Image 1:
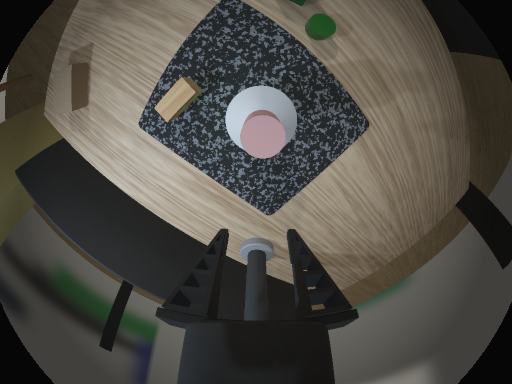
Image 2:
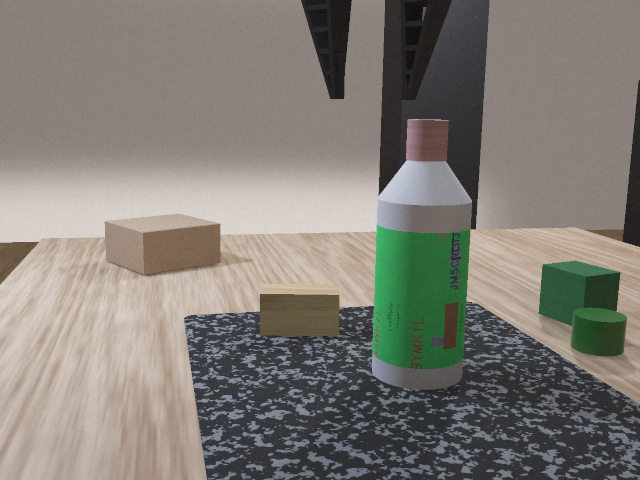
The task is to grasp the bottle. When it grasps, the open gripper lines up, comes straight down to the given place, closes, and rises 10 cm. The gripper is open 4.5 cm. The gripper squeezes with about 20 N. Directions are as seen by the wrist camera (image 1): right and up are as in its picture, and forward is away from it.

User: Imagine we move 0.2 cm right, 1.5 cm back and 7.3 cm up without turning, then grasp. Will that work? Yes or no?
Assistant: Yes
